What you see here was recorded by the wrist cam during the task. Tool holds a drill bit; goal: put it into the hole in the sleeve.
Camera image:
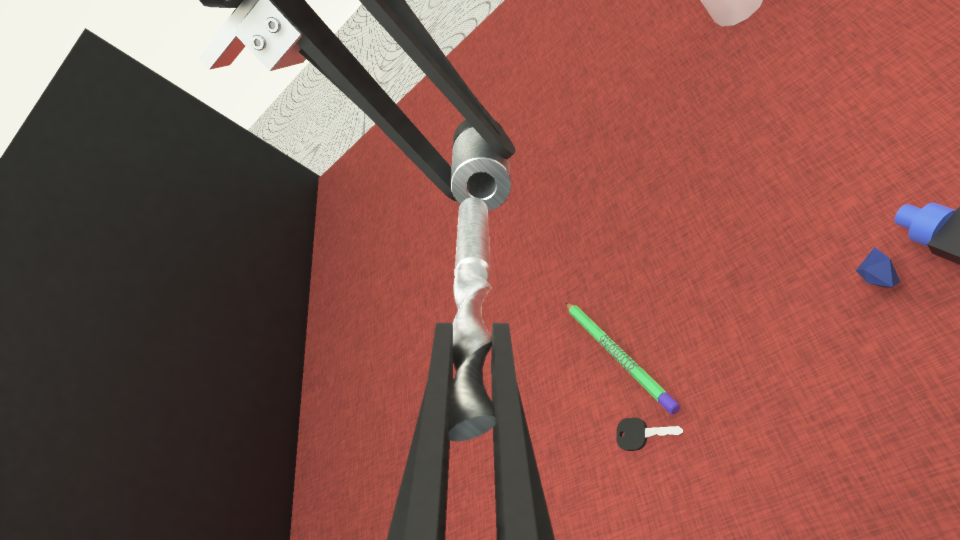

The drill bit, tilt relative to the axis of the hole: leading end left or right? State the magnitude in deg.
0°
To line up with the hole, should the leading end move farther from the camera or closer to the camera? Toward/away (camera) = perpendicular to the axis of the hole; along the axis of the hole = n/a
closer
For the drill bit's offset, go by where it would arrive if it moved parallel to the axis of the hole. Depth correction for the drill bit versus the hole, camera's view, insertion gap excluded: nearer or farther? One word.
nearer
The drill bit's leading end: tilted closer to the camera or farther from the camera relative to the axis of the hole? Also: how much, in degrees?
farther, 9°
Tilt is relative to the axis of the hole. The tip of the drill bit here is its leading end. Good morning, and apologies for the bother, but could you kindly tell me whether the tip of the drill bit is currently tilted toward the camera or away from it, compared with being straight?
Away
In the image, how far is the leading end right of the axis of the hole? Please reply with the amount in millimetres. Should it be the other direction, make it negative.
-3.0
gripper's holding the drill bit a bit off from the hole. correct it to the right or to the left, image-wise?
to the right
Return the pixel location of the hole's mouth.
[481, 186]
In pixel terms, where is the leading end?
[473, 210]
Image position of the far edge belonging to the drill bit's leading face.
[473, 220]
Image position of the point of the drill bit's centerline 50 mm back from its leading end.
[472, 278]
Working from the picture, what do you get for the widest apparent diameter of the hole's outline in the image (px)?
29 px
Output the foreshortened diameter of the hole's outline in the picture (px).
26 px
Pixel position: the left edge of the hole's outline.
[466, 186]
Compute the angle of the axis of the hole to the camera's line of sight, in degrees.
27°
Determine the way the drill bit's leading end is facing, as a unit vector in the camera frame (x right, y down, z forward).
[-0.01, -0.45, 0.89]
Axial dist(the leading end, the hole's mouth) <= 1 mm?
no
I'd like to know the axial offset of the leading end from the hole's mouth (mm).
9.8 mm
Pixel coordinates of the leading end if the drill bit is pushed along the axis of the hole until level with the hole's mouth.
[473, 196]
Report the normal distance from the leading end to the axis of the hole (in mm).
4.9 mm
